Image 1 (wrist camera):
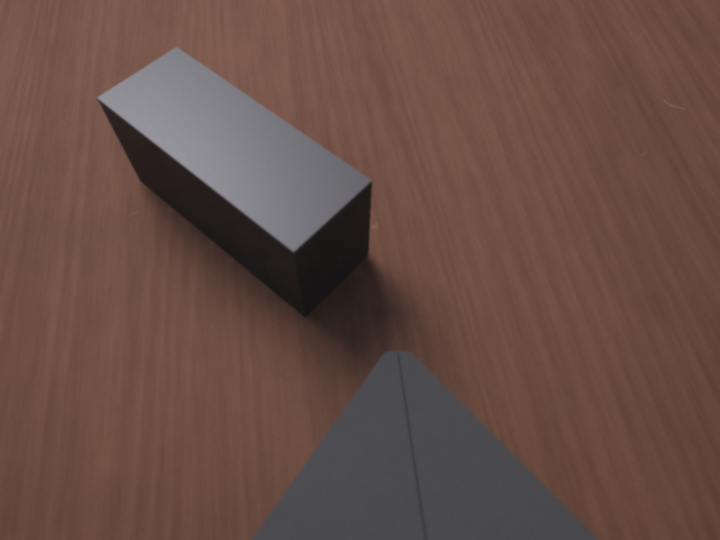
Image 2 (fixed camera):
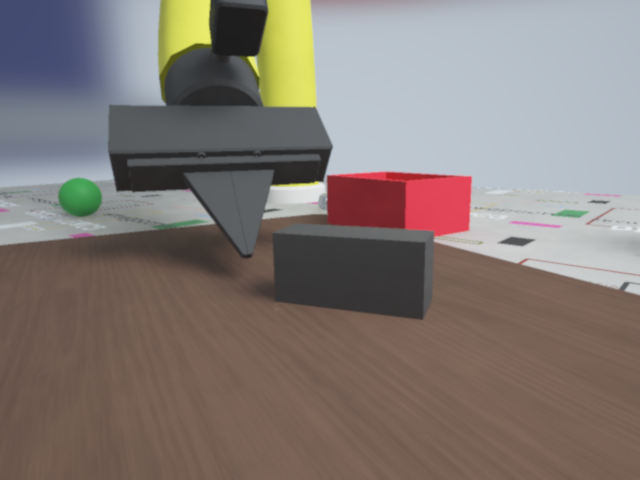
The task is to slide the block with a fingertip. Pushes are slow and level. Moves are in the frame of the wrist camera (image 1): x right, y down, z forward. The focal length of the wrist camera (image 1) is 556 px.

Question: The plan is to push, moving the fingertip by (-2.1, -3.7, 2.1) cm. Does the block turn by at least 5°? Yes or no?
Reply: Yes

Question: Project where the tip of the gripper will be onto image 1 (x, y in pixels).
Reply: (313, 207)

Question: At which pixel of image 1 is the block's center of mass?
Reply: (240, 181)

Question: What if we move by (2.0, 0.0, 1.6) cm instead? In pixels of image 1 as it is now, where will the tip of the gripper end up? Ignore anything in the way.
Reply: (468, 348)

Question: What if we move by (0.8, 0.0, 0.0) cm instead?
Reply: (433, 358)
